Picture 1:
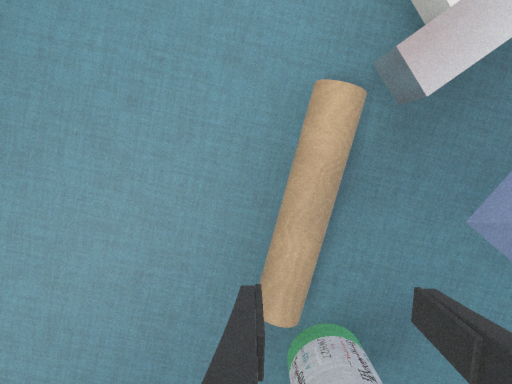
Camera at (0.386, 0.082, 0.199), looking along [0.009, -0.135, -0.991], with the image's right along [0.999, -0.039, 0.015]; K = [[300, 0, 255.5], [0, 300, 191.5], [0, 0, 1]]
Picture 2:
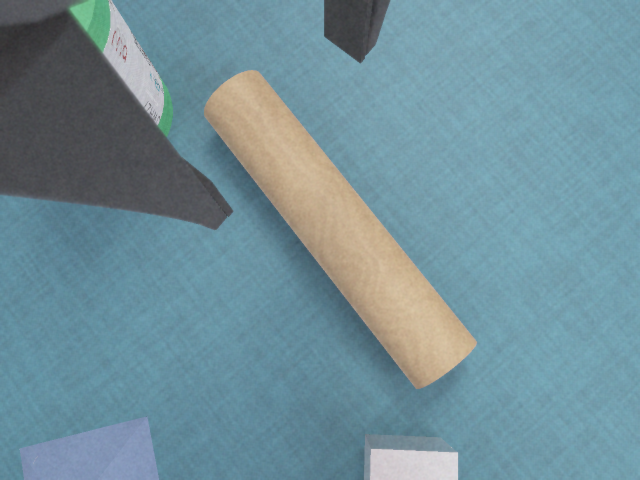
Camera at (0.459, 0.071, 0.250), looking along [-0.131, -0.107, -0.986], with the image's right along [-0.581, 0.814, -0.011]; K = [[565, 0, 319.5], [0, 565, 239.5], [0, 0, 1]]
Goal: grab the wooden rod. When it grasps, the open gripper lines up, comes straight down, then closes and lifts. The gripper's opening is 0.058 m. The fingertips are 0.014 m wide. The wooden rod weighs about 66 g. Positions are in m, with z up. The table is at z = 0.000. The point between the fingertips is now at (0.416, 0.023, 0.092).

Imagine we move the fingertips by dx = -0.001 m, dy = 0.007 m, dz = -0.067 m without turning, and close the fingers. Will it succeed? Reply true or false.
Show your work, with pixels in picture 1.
Open fingertips: (255, 235) and (351, 237)
Their height above the table: 0.025 m
Way in: clear.
The fingers overlap it by 0.006 m from their tips.
They meet a corner or a slope.
That's too steep for friction to hold.
Answer: false

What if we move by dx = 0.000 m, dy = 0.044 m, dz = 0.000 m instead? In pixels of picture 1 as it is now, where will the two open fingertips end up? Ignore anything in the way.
(256, 185) and (415, 189)

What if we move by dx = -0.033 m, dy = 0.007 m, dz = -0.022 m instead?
(184, 265) and (313, 268)

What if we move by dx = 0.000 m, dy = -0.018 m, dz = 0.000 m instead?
(262, 345) and (410, 347)

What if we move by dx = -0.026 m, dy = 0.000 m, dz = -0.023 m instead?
(203, 278) and (329, 281)
